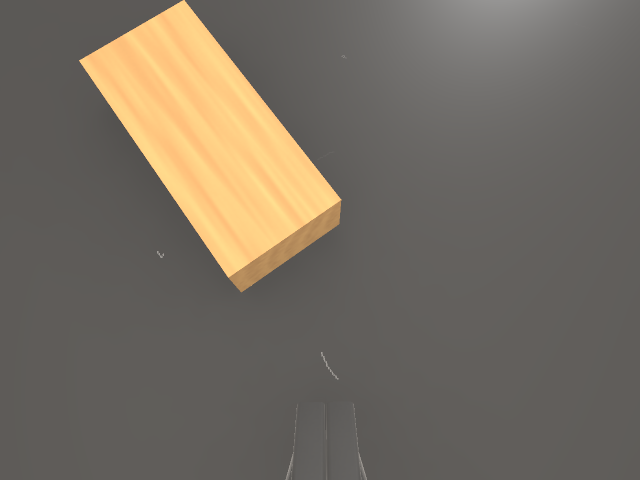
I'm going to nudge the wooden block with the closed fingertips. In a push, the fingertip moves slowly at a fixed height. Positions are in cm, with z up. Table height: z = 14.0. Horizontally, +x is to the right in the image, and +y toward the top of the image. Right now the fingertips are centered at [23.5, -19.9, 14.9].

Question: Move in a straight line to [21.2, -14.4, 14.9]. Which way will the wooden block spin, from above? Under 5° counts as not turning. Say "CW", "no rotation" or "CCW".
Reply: no rotation

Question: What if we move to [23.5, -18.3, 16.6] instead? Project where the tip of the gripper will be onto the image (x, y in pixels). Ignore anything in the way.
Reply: [325, 344]
